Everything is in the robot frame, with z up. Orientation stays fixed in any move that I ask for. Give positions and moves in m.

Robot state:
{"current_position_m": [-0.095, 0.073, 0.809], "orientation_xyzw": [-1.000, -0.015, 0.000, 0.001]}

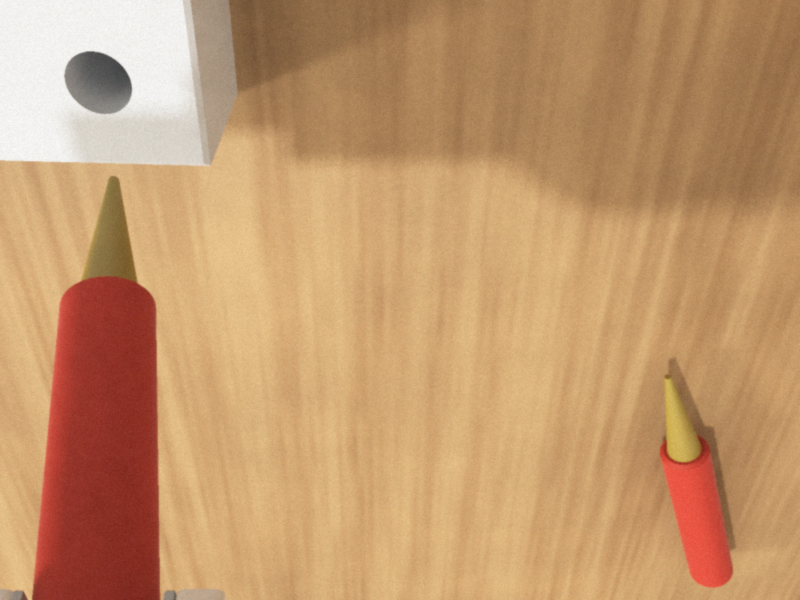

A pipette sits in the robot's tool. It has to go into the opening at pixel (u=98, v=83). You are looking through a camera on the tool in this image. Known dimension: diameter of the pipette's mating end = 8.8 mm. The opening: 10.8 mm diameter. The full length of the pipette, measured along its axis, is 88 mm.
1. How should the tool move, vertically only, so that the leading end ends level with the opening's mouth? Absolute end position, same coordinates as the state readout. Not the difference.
[-0.095, 0.073, 0.802]
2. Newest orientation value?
[-1.000, -0.015, 0.000, 0.001]
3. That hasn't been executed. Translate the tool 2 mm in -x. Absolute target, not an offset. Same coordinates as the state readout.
[-0.097, 0.073, 0.809]
